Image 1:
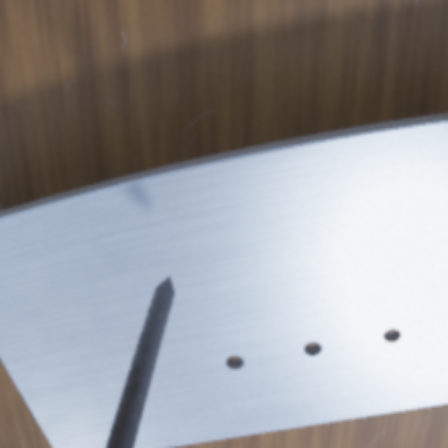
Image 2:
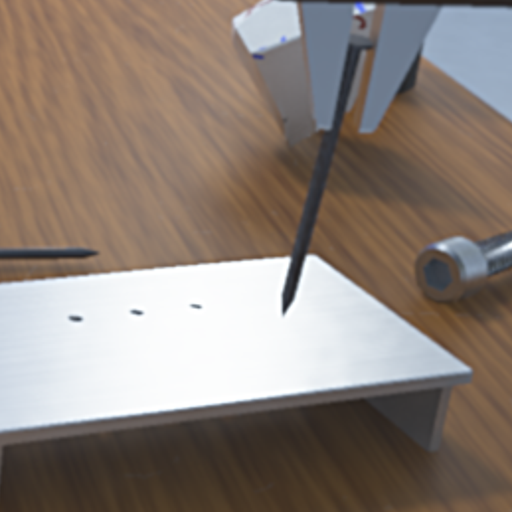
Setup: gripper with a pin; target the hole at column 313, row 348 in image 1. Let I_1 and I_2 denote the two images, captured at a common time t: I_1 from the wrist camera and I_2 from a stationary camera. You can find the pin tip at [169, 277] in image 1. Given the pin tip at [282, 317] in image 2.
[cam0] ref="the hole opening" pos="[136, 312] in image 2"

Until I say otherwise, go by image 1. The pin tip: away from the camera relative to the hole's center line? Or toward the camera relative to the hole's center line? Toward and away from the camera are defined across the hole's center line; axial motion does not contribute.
Toward
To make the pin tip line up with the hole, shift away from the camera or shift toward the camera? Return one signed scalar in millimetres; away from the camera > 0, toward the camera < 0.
25.5
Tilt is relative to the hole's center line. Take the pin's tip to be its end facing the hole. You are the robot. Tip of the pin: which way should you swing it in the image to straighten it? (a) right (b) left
b
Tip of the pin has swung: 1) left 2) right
2
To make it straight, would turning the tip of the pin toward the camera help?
Yes
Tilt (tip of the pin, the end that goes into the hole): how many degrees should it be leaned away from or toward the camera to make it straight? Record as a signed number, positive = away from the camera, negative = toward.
-4°
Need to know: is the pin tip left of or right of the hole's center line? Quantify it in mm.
Left, 27.9 mm
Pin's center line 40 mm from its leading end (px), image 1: [126, 425]
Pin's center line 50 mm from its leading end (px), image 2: [333, 124]
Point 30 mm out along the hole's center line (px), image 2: [151, 202]
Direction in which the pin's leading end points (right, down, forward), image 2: [-0.14, 0.90, 0.41]
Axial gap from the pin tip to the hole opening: 11.8 mm
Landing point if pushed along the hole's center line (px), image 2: [274, 361]
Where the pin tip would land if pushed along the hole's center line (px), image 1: [175, 244]
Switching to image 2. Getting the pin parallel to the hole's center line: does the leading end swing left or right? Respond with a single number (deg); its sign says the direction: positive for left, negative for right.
-4
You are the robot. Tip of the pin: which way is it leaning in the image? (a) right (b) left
b
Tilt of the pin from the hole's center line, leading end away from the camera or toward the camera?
Away
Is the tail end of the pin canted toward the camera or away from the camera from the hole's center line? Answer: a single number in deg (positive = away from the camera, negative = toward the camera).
-3
